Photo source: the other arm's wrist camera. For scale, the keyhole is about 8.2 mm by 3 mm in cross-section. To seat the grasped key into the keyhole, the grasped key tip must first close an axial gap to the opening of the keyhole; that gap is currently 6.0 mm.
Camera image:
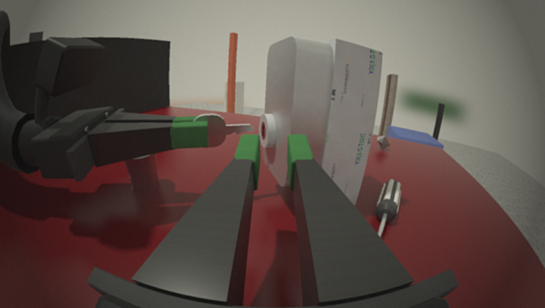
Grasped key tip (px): [253, 128]
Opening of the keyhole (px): [263, 130]
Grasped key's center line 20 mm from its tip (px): [227, 130]
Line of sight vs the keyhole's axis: 74°
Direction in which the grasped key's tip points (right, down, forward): [0.93, -0.07, 0.36]
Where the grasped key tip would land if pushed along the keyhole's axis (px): [261, 128]
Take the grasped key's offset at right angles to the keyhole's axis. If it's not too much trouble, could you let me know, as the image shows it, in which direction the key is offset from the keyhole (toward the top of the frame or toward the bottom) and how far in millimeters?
Toward the top of the frame, 1.6 mm
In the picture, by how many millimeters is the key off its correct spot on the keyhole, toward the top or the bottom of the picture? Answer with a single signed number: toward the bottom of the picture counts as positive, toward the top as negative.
-1.6 mm
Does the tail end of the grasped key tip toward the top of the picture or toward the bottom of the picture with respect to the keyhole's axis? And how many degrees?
1° down
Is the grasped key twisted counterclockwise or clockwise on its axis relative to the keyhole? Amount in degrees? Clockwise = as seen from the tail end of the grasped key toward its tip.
Unclear from this view: probably between 17° clockwise and 30° counterclockwise. I'd look again from closer, or from another side.
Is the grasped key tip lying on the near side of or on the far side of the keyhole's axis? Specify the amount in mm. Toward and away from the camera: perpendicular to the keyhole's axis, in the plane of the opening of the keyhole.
Hard to tell from this view: probably between 1.0 mm to the far side and 13.0 mm to the far side. A closer look or another angle would help.
